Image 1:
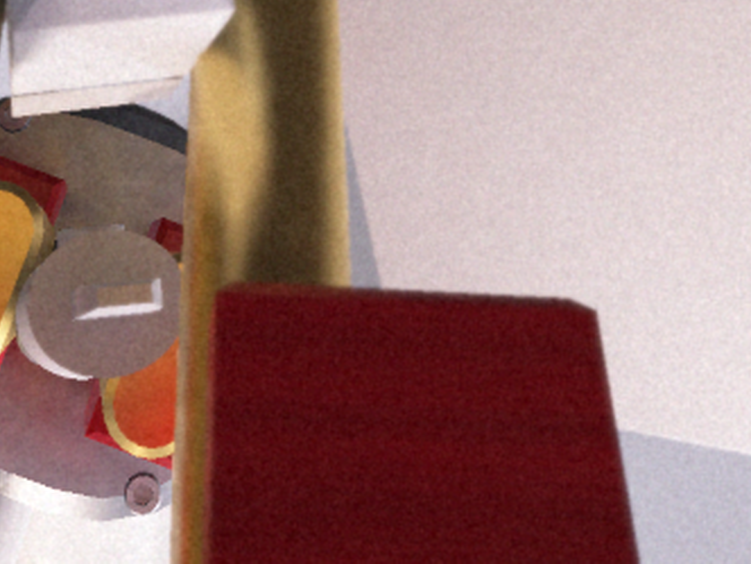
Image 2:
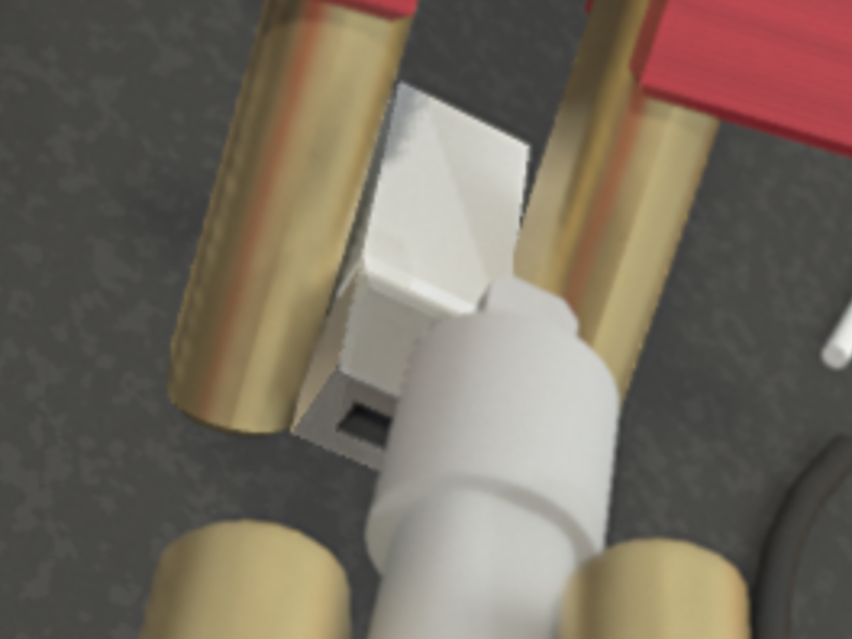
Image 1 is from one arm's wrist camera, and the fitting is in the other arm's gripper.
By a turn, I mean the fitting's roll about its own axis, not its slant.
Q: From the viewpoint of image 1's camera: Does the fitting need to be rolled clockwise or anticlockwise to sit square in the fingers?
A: Clockwise
